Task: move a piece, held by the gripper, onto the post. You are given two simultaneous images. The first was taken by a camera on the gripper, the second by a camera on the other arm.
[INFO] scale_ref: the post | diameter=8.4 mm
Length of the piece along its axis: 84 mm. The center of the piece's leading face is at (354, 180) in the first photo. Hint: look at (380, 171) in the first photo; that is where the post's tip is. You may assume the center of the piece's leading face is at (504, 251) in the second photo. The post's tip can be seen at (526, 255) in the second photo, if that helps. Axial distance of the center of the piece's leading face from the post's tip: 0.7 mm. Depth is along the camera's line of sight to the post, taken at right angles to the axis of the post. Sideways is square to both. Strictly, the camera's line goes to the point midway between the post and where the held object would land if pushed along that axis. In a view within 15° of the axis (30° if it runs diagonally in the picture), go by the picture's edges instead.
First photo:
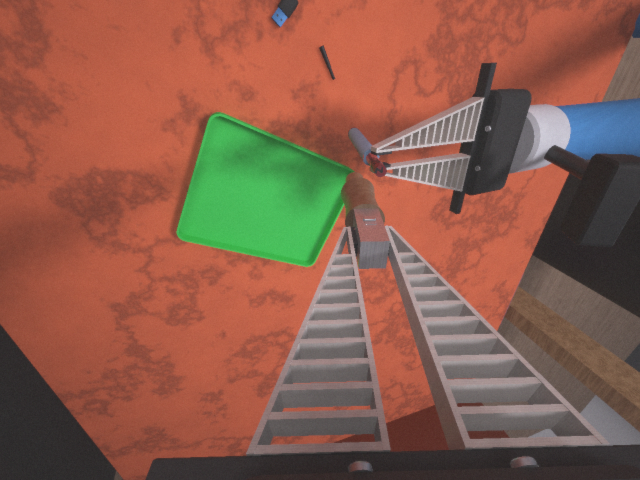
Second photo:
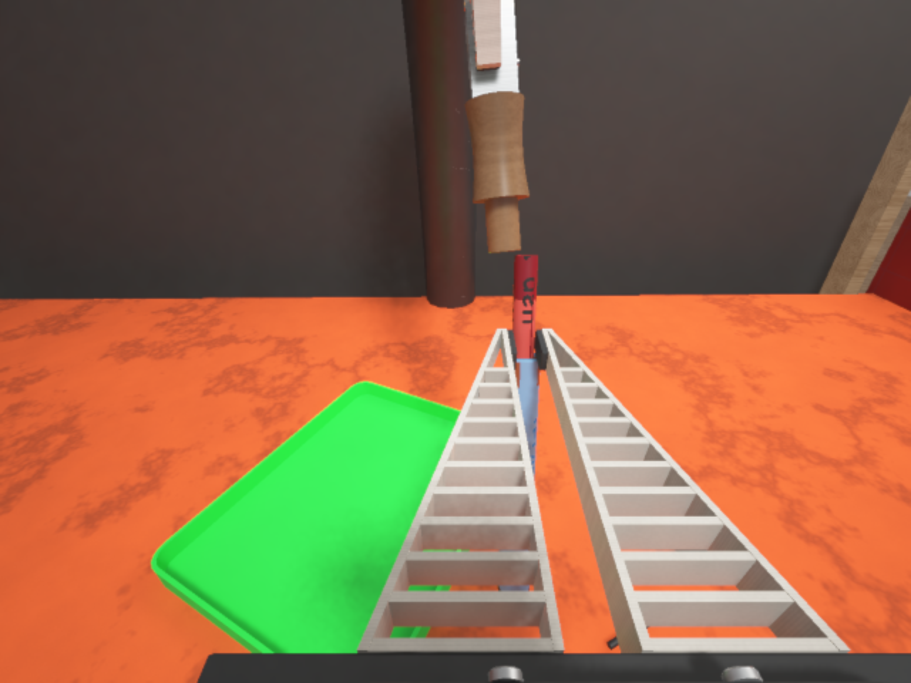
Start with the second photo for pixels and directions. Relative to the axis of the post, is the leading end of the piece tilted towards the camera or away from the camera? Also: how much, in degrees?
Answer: 1 degree towards
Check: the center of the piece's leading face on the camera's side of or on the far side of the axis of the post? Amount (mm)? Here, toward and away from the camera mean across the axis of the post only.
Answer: 17 mm to the far side
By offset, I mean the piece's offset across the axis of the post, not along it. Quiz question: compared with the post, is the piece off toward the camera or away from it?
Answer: Away from it
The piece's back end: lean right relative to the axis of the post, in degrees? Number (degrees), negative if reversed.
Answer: -6
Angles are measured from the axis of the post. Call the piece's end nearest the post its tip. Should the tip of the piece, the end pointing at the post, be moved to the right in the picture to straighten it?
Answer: No
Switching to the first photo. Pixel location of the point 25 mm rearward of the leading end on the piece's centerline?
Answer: (358, 196)
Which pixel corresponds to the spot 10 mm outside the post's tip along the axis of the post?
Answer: (384, 175)
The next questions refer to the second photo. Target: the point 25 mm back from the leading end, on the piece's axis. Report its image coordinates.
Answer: (499, 185)
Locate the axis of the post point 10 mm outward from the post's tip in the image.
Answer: (527, 226)
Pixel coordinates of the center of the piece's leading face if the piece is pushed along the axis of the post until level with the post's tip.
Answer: (504, 253)
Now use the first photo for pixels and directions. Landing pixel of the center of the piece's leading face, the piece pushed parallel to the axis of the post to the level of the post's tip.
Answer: (354, 180)
